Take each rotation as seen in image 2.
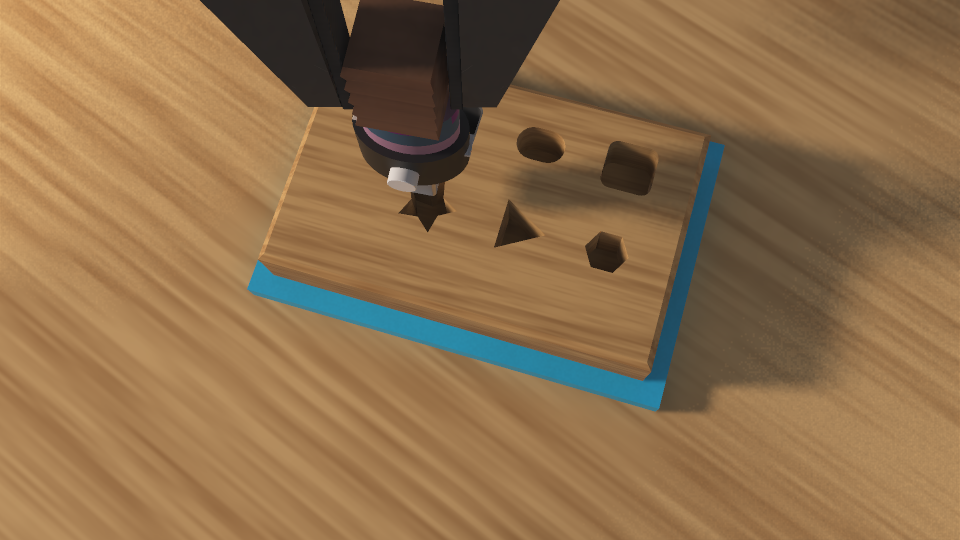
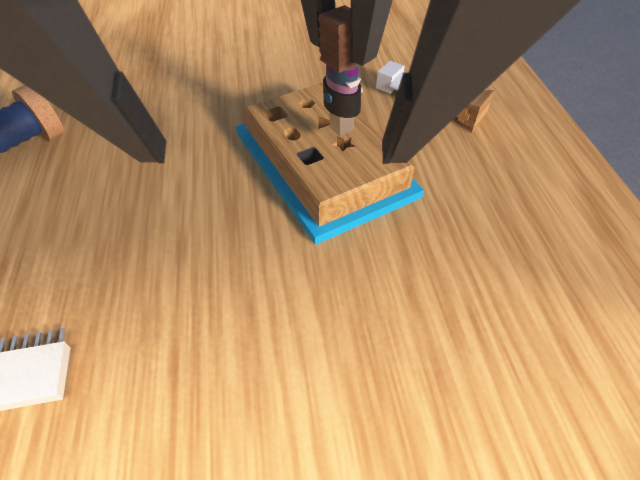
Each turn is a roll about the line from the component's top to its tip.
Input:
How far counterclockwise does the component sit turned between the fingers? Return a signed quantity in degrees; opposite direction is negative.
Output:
-11.0
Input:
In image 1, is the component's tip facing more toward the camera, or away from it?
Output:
Away
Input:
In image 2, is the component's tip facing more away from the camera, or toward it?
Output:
Away
